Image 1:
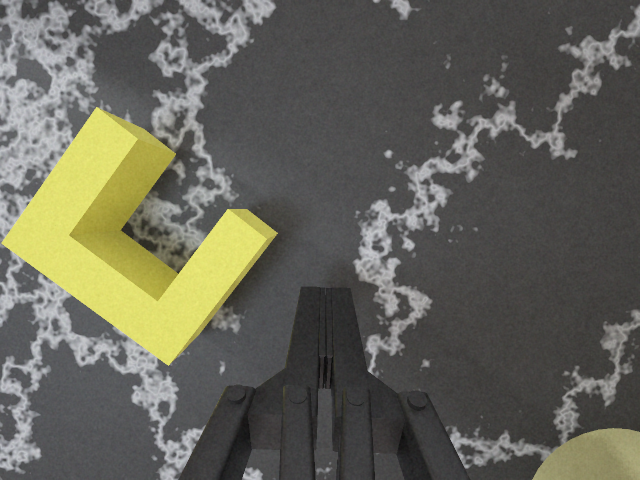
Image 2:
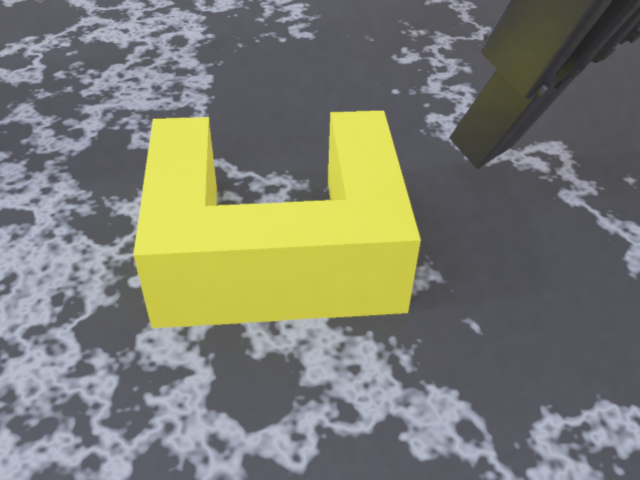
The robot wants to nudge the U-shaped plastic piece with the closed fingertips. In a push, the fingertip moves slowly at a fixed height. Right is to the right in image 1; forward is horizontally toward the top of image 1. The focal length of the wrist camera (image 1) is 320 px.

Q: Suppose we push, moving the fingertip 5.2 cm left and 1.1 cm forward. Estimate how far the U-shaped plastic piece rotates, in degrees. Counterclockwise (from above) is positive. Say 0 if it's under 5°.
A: 0

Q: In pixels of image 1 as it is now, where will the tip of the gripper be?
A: (192, 274)
